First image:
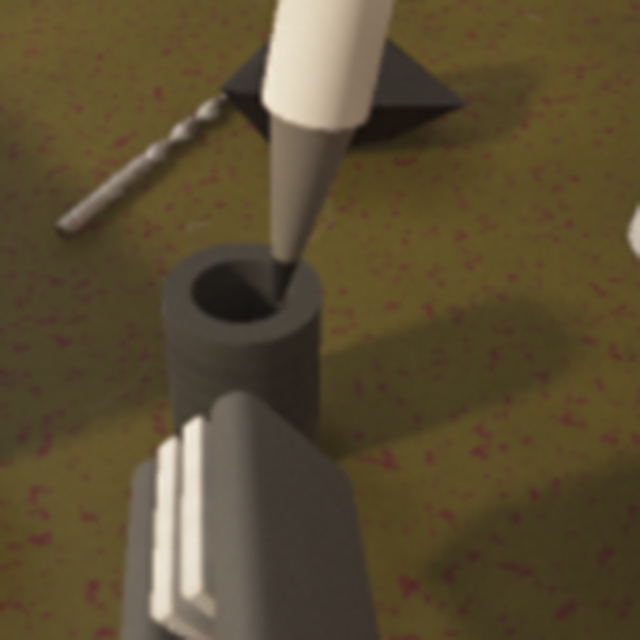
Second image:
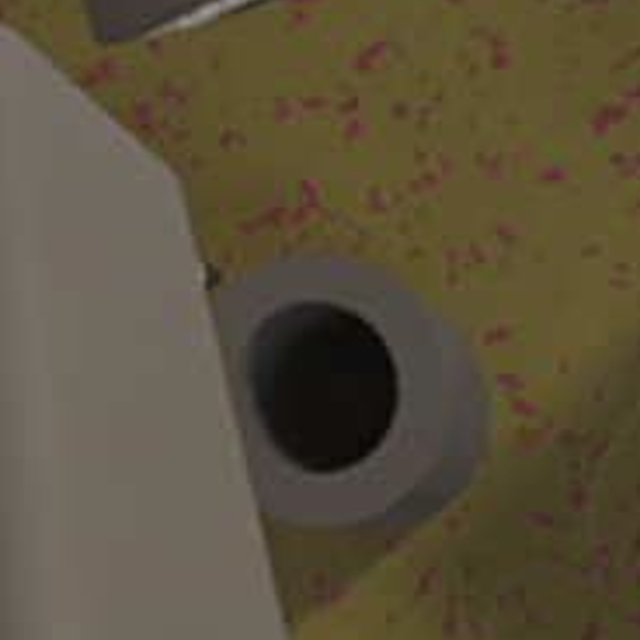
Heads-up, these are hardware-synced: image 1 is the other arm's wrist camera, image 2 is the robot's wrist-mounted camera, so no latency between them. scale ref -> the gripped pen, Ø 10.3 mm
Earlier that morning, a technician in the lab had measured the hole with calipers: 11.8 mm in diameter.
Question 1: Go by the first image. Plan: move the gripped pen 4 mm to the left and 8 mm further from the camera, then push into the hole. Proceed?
No. Swing the gripped pen's back end 9.2° to the left and 3.8° nearer to the camera, pivoting on its leading end. Then make that move, and push it straight in.
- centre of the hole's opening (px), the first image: (241, 290)
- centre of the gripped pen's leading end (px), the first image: (278, 299)
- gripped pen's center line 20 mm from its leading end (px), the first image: (310, 133)
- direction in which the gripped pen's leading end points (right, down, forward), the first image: [-0.17, 0.85, 0.50]
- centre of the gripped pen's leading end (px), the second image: (216, 276)
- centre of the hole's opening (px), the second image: (315, 386)
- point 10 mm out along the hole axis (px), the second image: (285, 376)
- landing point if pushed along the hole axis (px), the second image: (234, 284)
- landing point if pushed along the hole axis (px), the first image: (278, 336)
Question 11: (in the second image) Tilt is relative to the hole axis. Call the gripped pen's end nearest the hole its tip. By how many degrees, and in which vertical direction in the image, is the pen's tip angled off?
5.6° up
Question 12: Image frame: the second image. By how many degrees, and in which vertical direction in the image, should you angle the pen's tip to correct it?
5.6° down
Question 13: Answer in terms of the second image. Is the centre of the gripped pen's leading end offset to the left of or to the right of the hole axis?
left
